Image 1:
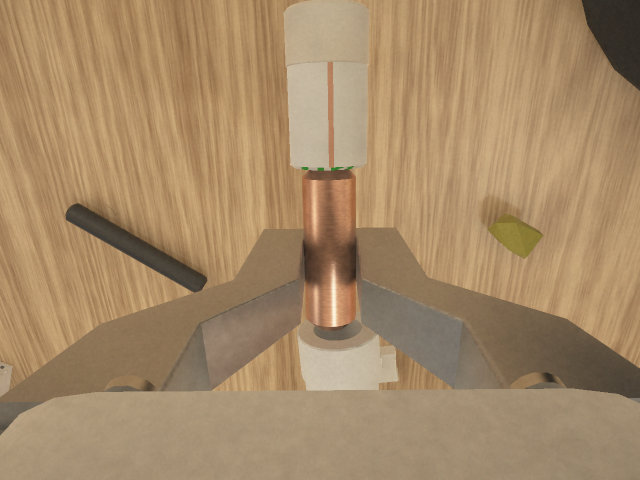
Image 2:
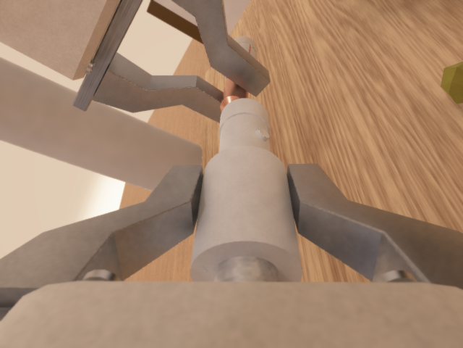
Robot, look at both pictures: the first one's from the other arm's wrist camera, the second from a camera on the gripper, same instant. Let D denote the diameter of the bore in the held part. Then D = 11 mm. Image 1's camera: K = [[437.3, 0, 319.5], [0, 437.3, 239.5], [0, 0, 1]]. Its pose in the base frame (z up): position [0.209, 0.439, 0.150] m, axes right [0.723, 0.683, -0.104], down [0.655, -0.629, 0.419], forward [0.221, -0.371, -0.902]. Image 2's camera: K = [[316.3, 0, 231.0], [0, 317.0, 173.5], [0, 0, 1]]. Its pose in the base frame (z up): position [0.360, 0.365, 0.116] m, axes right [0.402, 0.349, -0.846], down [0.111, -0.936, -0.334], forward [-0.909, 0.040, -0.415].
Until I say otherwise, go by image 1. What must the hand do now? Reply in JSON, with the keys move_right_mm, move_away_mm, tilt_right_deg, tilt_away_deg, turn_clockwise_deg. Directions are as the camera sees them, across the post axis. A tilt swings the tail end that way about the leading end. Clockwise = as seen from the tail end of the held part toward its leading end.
{"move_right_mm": -1.4, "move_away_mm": -4.8, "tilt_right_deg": -4, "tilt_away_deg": -2, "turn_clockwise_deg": 0}
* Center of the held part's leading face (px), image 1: (337, 327)
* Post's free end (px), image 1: (331, 323)
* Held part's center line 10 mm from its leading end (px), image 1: (340, 365)
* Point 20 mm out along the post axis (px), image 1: (332, 403)
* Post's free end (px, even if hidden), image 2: (233, 110)
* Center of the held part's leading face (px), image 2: (244, 119)
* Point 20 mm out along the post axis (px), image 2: (227, 140)
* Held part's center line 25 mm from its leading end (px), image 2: (244, 159)
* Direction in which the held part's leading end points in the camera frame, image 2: [0.03, -0.65, 0.76]
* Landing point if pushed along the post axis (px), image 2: (244, 114)
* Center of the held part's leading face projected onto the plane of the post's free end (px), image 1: (337, 314)

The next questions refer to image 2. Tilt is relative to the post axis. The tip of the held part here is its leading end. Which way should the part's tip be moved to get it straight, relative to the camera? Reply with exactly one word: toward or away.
toward
